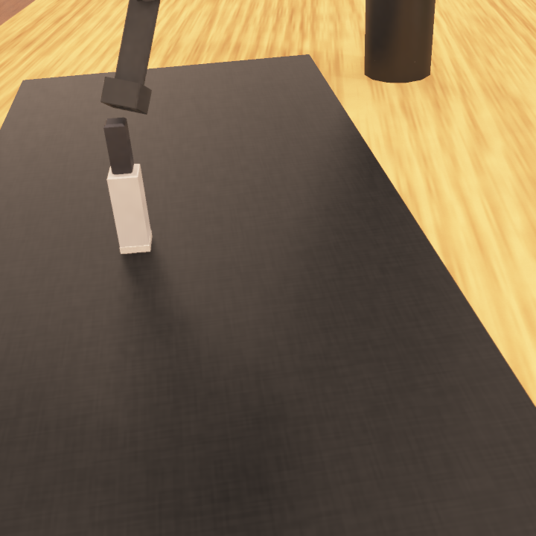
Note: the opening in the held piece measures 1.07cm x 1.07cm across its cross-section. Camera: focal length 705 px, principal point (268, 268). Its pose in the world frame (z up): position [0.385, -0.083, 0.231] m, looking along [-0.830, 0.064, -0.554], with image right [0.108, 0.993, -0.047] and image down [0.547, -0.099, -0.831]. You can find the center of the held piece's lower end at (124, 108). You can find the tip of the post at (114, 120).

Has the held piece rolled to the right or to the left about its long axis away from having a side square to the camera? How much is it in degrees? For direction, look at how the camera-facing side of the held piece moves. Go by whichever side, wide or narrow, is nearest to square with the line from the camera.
20.5° left

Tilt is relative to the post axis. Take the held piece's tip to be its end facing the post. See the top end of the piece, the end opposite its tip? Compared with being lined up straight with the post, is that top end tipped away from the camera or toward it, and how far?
Away from the camera, 24.6 degrees.

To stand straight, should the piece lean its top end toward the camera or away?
toward

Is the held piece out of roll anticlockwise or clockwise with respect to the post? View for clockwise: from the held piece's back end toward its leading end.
clockwise

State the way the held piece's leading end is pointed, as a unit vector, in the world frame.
[0.43, -0.30, -0.85]

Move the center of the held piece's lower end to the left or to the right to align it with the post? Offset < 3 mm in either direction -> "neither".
left

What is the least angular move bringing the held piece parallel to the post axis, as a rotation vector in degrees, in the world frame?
[18, 26, 0]

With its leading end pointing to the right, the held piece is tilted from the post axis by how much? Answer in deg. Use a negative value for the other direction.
-20.4

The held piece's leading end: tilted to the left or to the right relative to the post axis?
left

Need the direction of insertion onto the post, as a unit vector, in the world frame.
[0.00, 0.00, -1.00]
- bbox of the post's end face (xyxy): [105, 117, 123, 124]
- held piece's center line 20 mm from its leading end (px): (132, 66)
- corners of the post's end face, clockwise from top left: (107, 118), (123, 117), (122, 123), (105, 124)
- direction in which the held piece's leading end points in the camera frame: [-0.21, 0.97, 0.09]
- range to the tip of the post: 35.1 cm
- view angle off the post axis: 69.2°
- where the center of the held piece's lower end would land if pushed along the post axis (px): (126, 119)
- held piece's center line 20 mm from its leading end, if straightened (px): (117, 66)
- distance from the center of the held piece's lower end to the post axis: 5.4 mm
